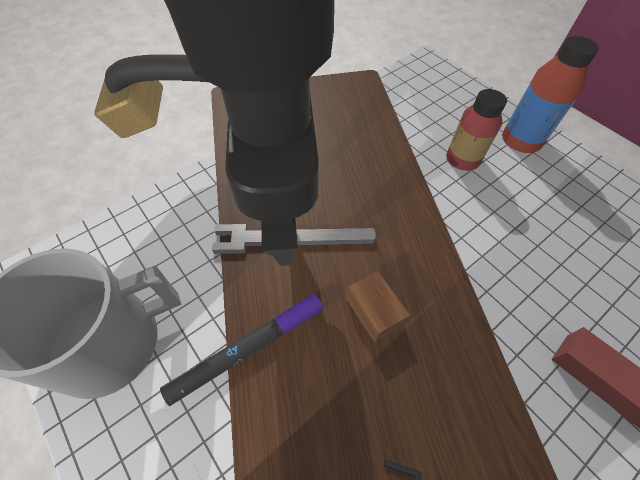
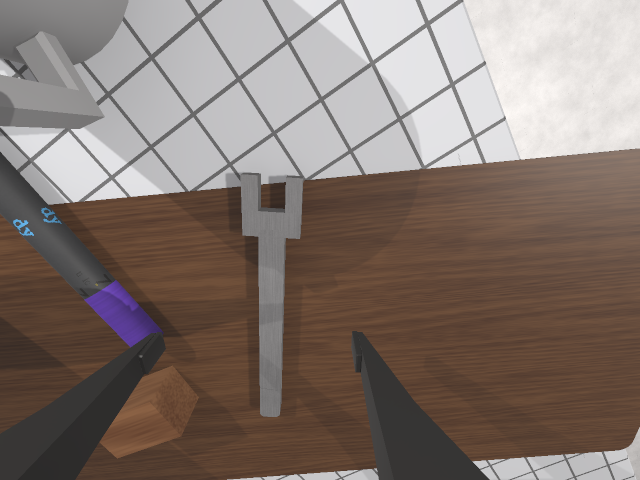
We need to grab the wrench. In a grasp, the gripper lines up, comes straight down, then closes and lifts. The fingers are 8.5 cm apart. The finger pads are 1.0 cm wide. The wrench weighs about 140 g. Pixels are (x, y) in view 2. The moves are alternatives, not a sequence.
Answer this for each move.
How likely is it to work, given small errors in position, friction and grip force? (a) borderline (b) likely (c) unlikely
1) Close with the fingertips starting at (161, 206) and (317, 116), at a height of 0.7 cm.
c
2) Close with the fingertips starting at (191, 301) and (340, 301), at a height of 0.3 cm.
b
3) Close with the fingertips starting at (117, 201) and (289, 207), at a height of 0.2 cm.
c
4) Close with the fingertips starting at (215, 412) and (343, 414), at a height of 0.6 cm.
a
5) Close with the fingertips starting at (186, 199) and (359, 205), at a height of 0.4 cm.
b
